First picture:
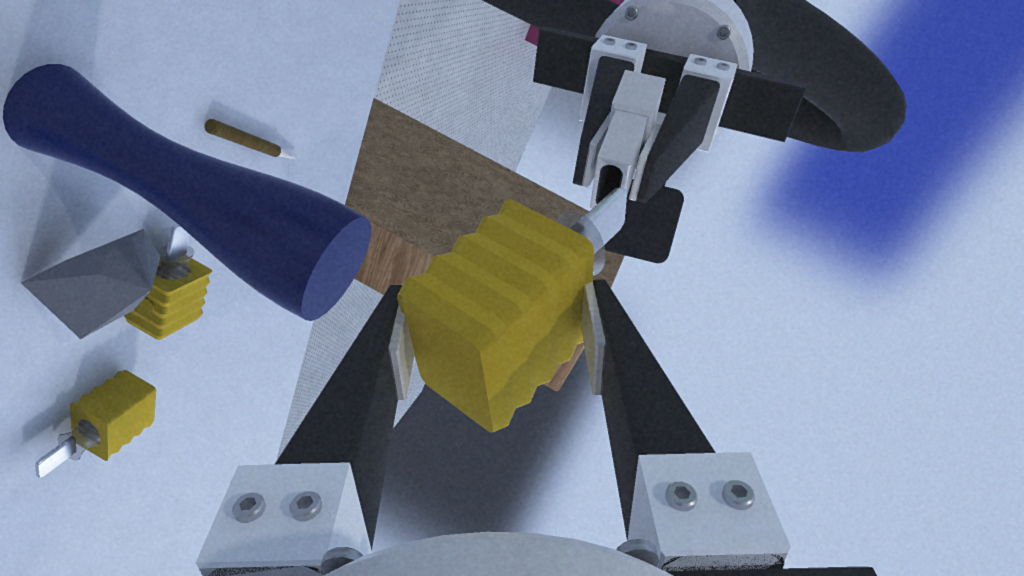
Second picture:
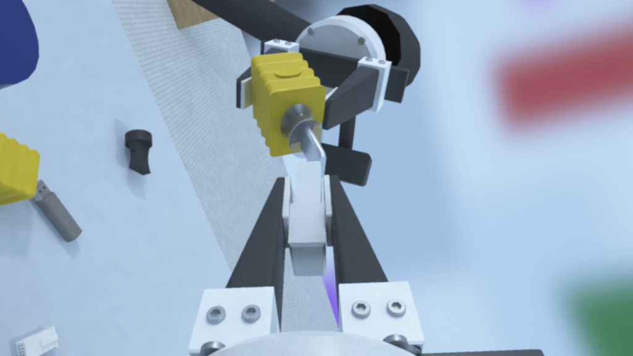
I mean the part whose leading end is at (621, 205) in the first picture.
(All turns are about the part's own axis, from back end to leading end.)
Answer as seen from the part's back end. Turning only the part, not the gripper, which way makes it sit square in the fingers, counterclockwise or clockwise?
clockwise

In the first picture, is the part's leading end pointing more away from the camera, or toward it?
away
